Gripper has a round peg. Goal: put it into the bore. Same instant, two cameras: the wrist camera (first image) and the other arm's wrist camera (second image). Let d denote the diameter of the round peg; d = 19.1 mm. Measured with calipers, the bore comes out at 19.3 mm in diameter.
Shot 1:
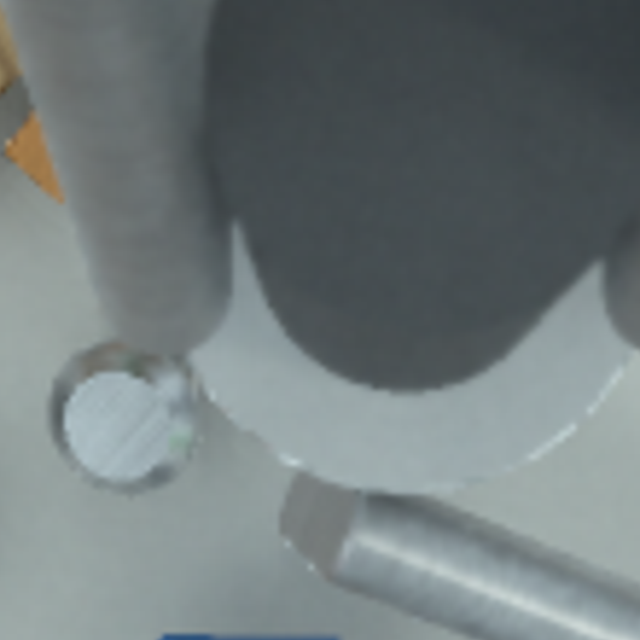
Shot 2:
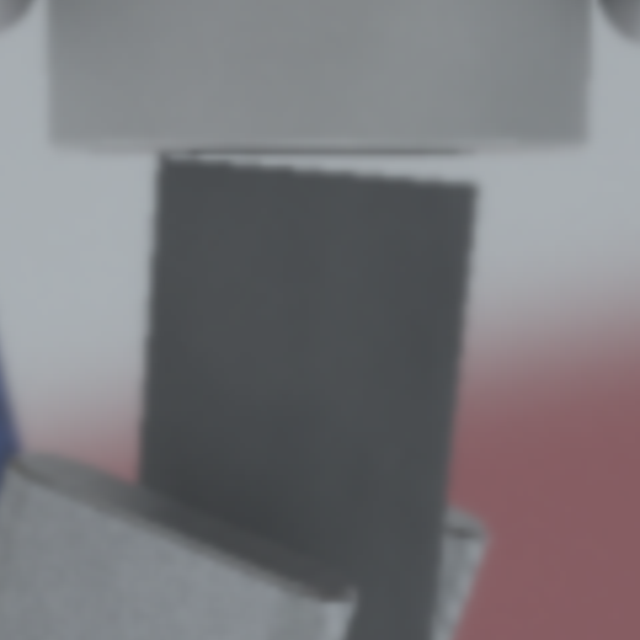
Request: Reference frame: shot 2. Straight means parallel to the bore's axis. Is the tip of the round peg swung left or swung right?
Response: It's swung right.
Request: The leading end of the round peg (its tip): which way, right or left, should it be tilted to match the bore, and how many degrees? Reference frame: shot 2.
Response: Left, 5°
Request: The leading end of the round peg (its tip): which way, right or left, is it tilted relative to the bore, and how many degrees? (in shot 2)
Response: Right, 5°
